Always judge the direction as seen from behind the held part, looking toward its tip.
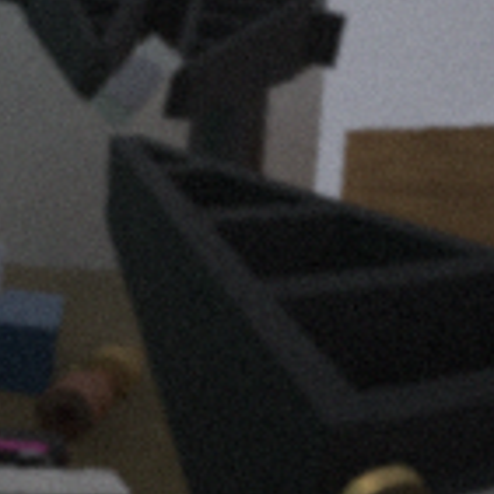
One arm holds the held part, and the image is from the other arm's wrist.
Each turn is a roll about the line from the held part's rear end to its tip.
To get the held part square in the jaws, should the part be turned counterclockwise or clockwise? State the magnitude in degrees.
31° clockwise
